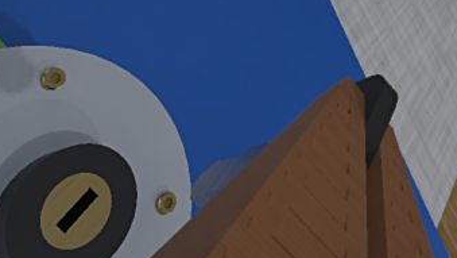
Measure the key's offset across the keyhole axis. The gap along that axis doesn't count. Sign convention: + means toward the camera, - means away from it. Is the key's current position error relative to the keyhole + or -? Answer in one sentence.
The error is -.

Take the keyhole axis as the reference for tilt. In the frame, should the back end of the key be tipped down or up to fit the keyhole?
down

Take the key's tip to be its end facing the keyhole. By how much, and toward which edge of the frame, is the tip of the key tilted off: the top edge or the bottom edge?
3° toward the bottom edge

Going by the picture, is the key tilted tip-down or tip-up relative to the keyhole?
tip-down

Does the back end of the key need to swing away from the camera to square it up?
Yes
